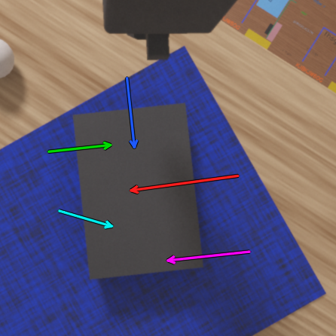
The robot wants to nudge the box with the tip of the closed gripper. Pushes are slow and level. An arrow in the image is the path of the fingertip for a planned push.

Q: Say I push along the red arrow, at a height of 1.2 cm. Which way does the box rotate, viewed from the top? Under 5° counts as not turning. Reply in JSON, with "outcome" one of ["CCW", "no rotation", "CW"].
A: {"outcome": "no rotation"}
